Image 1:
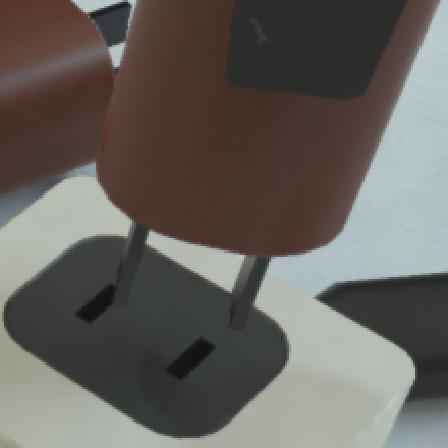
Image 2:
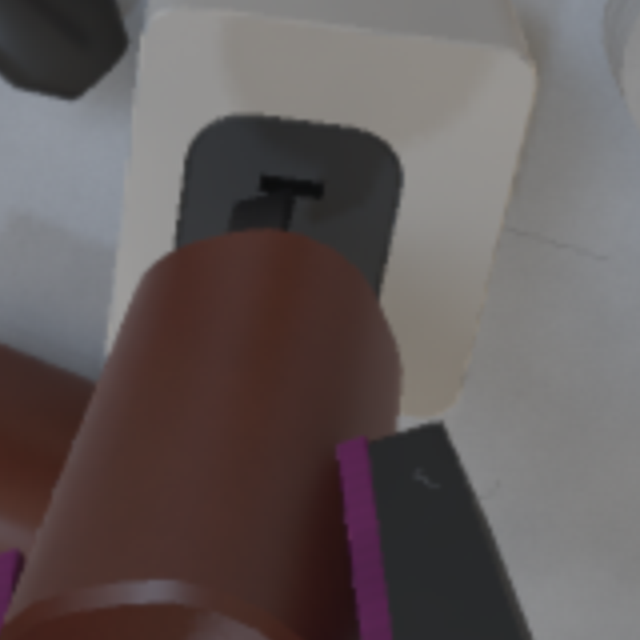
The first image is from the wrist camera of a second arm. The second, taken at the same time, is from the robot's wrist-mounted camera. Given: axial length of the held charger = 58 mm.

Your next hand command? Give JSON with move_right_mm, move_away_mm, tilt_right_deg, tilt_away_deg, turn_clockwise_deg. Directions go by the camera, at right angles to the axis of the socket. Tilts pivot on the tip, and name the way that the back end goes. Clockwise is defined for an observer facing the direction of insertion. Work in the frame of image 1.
{"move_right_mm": -2.8, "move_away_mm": 1.4, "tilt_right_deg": -3, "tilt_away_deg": -7, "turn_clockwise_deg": 30}
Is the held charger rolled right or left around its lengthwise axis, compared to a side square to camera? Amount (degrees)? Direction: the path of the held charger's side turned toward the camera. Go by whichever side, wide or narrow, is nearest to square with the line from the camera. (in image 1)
right, 7°
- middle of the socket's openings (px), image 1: (144, 330)
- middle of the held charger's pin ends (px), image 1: (178, 301)
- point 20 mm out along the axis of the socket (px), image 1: (178, 197)
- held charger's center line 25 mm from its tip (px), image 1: (246, 102)
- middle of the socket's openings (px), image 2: (283, 235)
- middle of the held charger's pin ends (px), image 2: (288, 248)
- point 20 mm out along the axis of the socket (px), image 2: (282, 354)
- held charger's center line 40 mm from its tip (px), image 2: (218, 537)
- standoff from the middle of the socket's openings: 6.9 mm
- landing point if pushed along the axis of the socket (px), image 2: (288, 212)
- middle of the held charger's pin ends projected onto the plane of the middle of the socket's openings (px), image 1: (166, 344)
